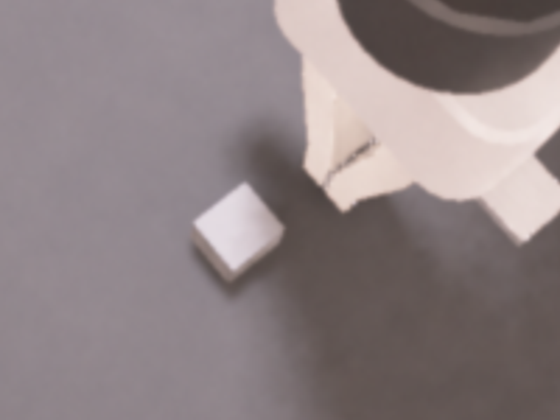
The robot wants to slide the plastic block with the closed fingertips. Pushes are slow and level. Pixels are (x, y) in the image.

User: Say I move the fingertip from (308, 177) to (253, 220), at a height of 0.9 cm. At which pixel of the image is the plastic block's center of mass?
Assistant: (236, 233)

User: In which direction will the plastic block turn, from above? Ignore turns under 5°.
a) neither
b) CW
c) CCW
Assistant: a
